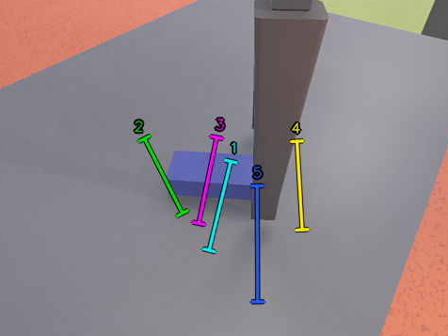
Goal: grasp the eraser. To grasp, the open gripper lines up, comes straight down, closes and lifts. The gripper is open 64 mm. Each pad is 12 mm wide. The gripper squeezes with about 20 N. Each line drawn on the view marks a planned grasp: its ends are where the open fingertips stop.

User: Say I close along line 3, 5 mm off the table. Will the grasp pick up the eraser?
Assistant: Yes.
